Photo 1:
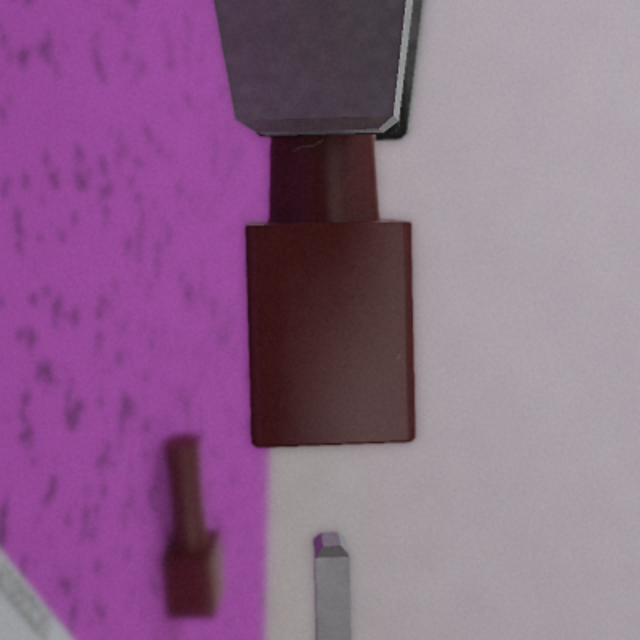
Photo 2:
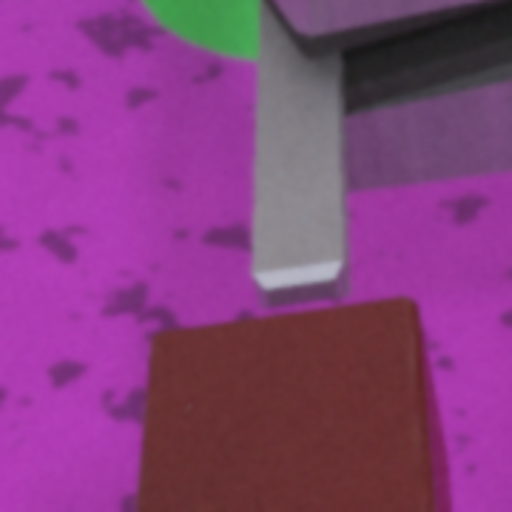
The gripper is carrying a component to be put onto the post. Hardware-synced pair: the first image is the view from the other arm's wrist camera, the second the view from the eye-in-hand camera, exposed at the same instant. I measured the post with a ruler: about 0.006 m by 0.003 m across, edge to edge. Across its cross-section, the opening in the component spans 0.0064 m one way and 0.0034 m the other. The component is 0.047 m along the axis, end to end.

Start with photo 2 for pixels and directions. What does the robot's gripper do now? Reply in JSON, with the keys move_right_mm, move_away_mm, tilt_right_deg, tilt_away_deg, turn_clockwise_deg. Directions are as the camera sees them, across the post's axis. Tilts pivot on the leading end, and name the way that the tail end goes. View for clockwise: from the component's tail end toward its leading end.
{"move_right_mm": 0.1, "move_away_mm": 0.1, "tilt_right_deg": 0, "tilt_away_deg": 0, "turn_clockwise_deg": 0}
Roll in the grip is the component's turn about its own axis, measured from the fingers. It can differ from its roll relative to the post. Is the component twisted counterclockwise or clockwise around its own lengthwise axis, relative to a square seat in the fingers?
Counterclockwise
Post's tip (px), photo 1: (330, 538)
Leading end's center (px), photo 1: (329, 427)
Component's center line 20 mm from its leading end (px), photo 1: (323, 190)
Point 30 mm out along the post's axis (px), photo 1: (322, 183)
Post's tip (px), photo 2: (301, 293)
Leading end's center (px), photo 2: (300, 396)
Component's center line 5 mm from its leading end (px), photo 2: (301, 456)
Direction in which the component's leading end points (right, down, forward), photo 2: [-0.01, -0.40, 0.92]
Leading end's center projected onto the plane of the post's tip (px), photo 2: (300, 292)
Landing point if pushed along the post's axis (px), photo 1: (331, 537)
